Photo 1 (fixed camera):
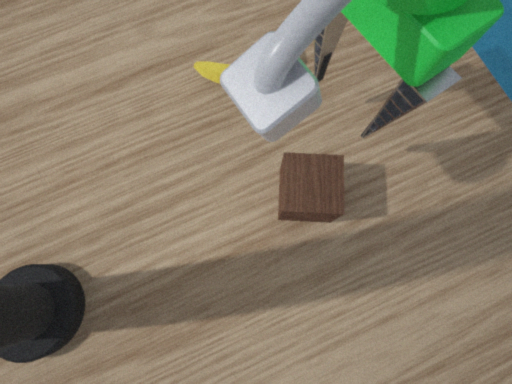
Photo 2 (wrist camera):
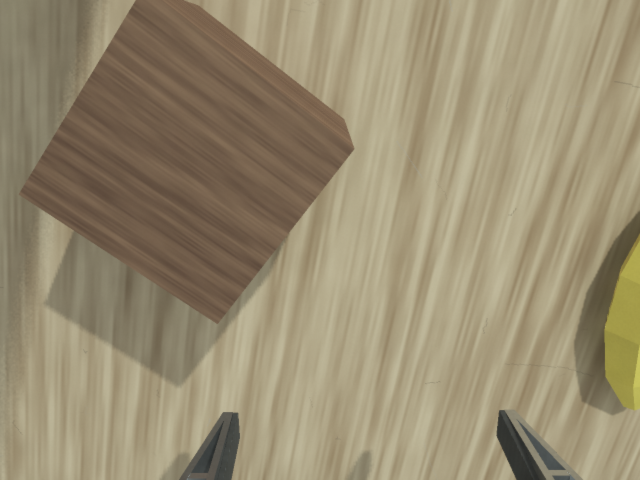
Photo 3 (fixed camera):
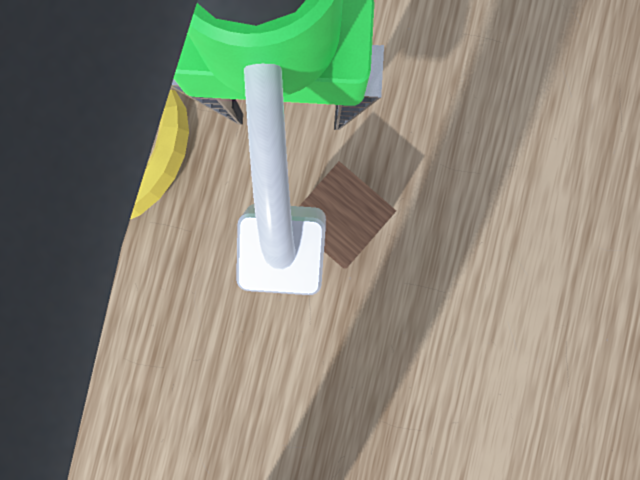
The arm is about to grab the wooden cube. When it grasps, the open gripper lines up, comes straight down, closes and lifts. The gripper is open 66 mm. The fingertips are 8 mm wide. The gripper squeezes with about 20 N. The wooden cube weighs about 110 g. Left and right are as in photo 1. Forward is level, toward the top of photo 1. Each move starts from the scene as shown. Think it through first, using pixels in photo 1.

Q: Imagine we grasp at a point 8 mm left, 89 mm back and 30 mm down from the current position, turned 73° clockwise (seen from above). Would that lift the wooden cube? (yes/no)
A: Open fingertips: (311, 231) and (350, 179)
Their height above the table: 35 mm
Way in: clear.
The fingers overlap it by 22 mm from their tips.
They meet a corner or a slope.
That's too steep for friction to hold.
Answer: no

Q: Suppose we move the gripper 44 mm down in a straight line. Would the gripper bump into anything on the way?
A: Path of the gripper's tip: (341, 106) to (330, 126)
Height above the table: 64 mm to 20 mm
Nothing is in the way.
Answer: No.

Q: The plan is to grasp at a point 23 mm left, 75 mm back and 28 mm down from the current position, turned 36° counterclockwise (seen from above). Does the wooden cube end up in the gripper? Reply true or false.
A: Open fingertips: (283, 180) and (347, 201)
Their height above the table: 36 mm
Way in: a finger hits the wooden cube at (282, 176).
Answer: false

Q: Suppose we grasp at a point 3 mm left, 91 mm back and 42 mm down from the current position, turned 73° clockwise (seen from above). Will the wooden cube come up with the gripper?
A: Open fingertips: (314, 235) and (351, 184)
Their height above the table: 22 mm
Way in: clear.
The fingers overlap it by 34 mm from their tips.
They meet a corner or a slope.
That's too steep for friction to hold.
Answer: No.

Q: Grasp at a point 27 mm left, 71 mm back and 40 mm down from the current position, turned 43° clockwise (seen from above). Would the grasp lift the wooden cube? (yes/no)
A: Open fingertips: (305, 221) and (312, 159)
Their height above the table: 24 mm
Way in: clear.
The fingers overlap it by 32 mm from their tips.
Width at the pads: 56 mm
Once gripped, the pads press on it about 5° from head-on.
Weight: about 110 g
Center of mass: (308, 189), 1 mm horizontally from the middle of where it's gripped
The pads can hold that.
Answer: yes
